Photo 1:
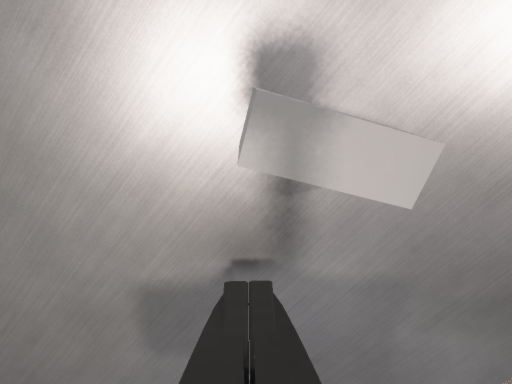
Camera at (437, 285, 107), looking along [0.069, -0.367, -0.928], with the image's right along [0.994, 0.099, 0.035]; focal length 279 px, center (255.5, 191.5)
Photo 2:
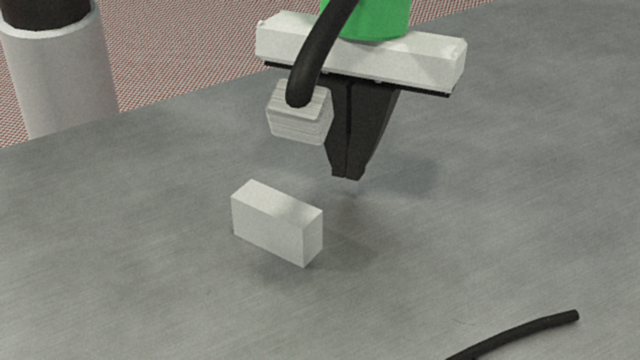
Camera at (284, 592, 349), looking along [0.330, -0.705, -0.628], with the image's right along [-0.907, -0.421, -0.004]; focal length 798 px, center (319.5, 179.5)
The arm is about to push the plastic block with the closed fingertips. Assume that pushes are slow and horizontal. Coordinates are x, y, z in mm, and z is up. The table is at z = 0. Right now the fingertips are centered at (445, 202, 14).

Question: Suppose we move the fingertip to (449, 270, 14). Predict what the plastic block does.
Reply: It slides, and turns clockwise by about 35° (seen from above).

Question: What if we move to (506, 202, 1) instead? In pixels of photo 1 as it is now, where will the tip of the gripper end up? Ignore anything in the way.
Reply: (375, 280)

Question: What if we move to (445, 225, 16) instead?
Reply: (253, 250)
